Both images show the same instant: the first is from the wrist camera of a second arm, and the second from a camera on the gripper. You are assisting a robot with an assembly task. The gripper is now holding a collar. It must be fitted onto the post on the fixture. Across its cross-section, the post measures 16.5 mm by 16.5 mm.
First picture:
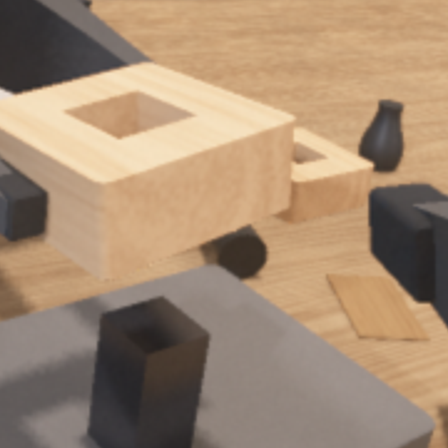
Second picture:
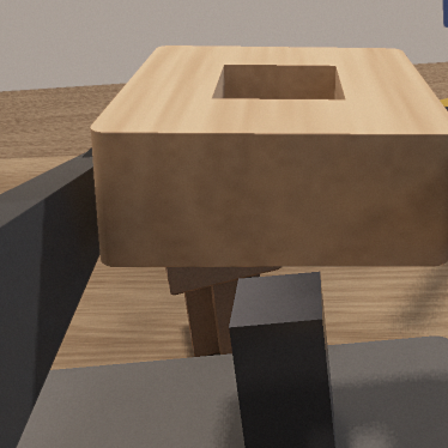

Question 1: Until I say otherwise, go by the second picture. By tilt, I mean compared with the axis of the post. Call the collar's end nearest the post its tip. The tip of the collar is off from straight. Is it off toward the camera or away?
away
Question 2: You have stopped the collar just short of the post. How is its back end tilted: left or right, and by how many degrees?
Right, 6°
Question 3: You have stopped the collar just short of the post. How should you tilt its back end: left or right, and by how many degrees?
Left, 6°
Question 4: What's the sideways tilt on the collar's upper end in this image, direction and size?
Right, 6°
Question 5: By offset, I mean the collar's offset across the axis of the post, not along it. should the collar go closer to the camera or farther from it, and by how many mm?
farther from the camera, 9 mm
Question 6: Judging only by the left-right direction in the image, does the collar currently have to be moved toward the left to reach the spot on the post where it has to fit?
Yes
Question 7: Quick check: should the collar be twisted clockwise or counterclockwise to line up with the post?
clockwise
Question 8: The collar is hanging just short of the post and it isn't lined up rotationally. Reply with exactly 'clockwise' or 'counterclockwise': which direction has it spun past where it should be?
counterclockwise
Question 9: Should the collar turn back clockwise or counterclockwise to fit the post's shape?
clockwise
